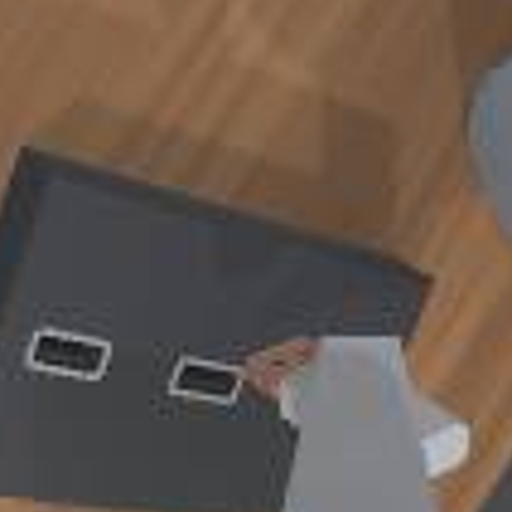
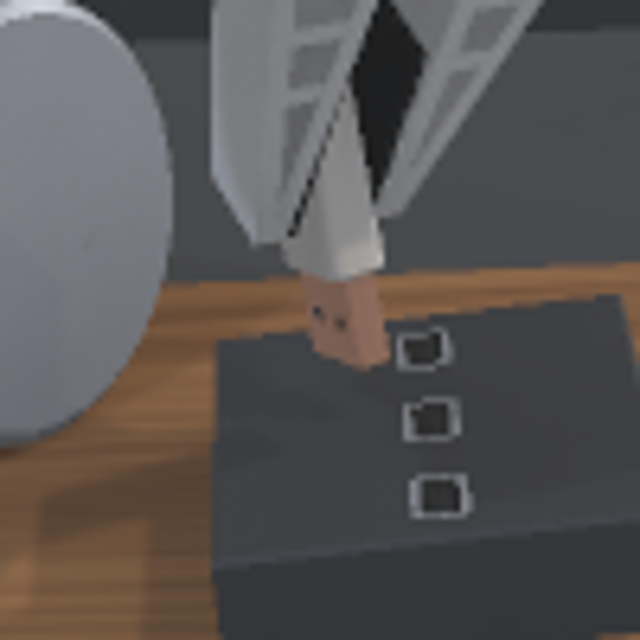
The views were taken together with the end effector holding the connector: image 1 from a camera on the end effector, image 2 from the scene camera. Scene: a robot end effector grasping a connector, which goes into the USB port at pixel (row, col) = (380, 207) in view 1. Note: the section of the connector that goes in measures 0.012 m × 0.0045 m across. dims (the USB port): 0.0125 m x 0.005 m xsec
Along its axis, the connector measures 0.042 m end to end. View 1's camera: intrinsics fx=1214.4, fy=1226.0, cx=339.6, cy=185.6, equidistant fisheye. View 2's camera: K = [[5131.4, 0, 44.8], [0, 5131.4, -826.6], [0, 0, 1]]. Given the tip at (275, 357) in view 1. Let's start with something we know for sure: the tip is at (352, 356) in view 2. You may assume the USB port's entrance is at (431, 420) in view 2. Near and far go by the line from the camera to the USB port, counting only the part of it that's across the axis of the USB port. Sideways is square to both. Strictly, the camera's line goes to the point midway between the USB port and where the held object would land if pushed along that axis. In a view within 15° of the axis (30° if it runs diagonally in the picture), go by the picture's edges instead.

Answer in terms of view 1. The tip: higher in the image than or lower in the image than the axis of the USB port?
higher
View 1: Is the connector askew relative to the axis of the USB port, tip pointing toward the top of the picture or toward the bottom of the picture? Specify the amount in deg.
down, 3°
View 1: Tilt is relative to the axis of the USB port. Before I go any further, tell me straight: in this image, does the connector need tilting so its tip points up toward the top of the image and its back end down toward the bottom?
Yes
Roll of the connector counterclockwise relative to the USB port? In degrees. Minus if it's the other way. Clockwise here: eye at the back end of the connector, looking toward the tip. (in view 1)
30
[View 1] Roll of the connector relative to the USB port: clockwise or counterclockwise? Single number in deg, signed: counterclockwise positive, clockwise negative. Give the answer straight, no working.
30
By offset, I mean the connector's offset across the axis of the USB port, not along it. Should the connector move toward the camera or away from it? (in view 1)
toward
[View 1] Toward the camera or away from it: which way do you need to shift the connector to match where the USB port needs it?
Toward
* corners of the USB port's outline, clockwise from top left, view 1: (183, 362), (240, 373), (230, 398), (173, 388)
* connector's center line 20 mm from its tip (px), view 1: (343, 401)
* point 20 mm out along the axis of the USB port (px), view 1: (267, 433)
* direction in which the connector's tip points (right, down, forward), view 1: [-0.59, -0.25, 0.77]
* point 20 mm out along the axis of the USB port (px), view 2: (411, 266)
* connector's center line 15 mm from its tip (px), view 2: (331, 243)
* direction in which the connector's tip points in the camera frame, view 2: [0.19, 0.98, 0.08]
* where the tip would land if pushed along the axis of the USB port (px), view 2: (359, 412)
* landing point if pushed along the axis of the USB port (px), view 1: (253, 340)
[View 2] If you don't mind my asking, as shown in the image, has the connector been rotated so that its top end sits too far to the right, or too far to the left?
Its top end sits 3° too far to the left.
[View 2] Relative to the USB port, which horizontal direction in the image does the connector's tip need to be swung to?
Left
